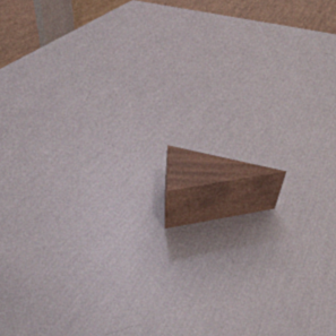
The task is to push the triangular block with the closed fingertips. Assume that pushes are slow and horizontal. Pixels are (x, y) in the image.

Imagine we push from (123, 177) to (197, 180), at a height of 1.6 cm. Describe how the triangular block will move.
It slides along with almost no turn.
